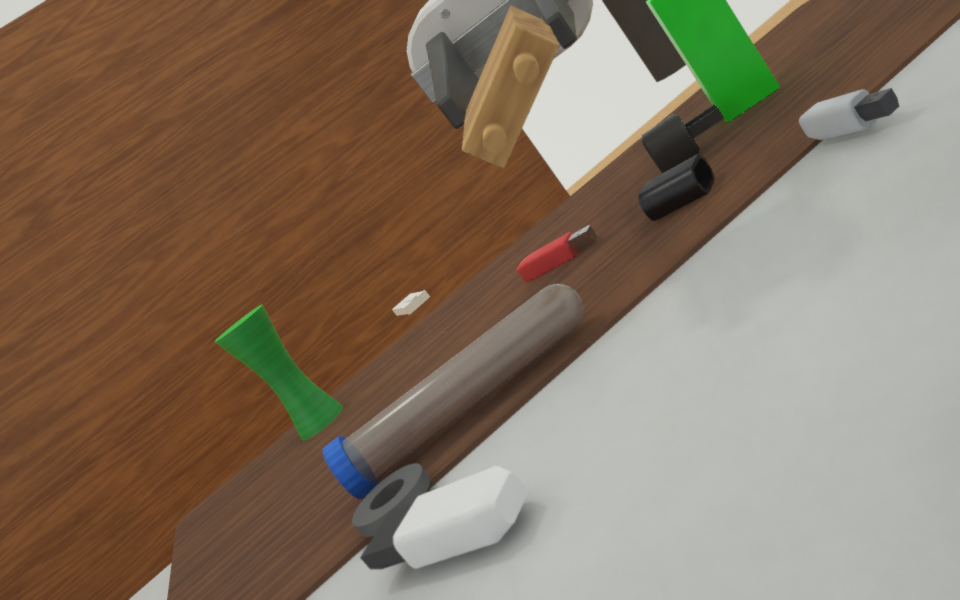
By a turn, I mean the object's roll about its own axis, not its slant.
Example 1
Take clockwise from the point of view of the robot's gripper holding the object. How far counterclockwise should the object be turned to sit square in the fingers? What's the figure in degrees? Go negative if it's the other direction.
30

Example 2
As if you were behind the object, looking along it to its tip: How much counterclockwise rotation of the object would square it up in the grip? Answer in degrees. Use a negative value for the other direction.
30
